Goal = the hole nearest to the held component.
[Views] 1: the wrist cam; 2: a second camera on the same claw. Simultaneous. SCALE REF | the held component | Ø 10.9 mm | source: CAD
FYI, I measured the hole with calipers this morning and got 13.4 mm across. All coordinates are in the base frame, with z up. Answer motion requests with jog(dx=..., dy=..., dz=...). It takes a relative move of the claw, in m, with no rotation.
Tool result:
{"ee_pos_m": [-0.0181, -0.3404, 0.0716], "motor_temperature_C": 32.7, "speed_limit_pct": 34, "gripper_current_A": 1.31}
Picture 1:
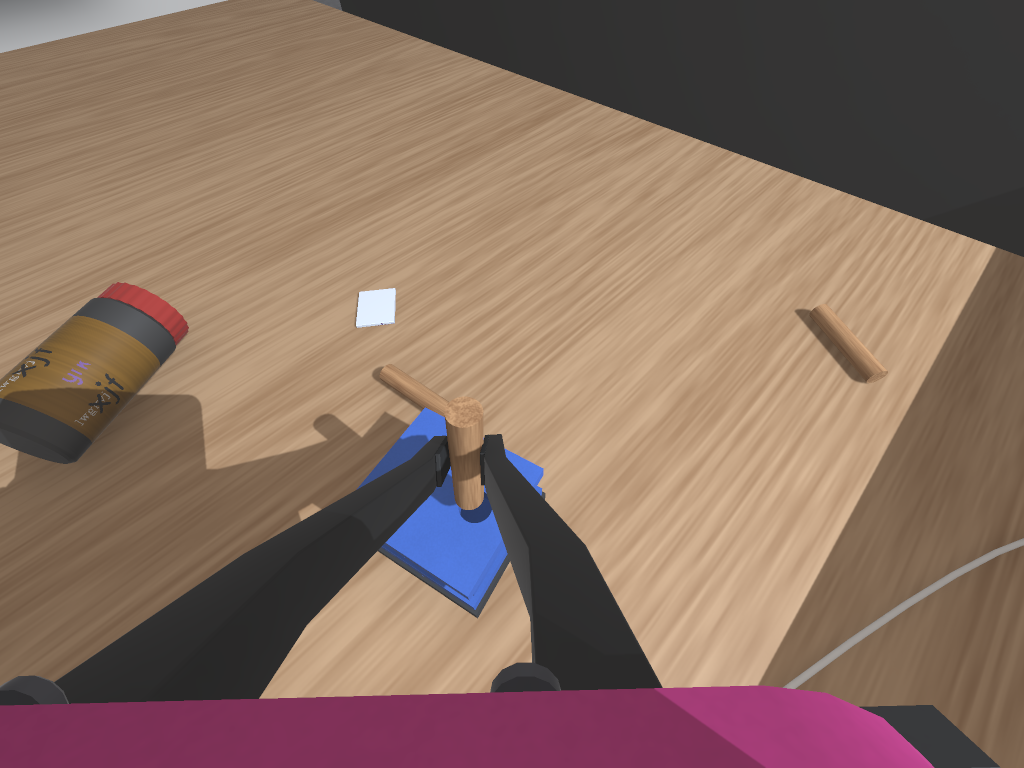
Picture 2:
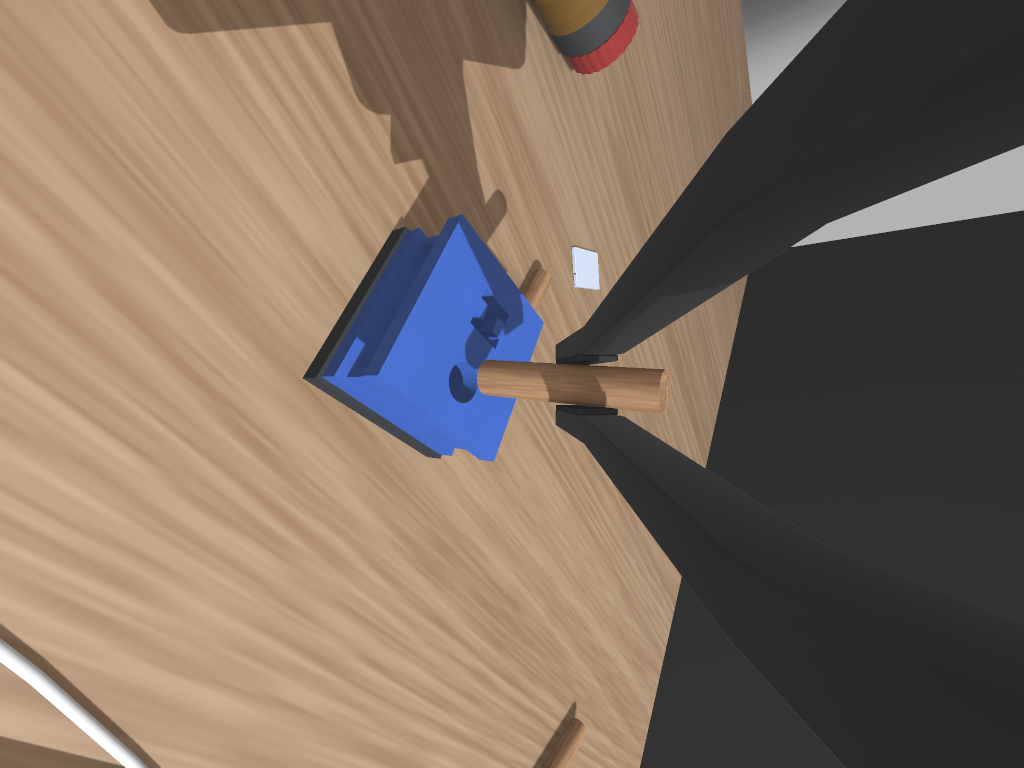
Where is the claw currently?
[-0.0181, -0.3404, 0.0716]
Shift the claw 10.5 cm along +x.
jog(dx=0.1050, dy=0.0000, dz=0.0000)
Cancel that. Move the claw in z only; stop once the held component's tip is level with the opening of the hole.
jog(dx=0.0000, dy=0.0000, dz=-0.0102)
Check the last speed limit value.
34%
